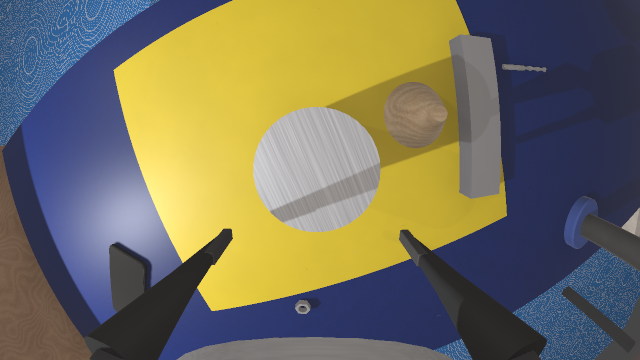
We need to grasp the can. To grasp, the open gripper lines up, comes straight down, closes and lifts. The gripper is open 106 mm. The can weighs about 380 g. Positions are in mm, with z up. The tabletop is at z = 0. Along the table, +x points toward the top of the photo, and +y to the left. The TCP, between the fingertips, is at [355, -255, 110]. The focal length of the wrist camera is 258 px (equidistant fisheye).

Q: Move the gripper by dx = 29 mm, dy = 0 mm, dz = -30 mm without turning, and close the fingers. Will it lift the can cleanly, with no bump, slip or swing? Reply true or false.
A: true

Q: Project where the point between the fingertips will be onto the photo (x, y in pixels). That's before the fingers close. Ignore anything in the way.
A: [315, 179]

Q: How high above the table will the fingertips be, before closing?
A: 80 mm

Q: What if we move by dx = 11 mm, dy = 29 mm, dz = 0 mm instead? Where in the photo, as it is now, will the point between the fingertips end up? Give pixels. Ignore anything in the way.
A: [268, 219]

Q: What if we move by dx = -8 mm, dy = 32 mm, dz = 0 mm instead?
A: [265, 246]
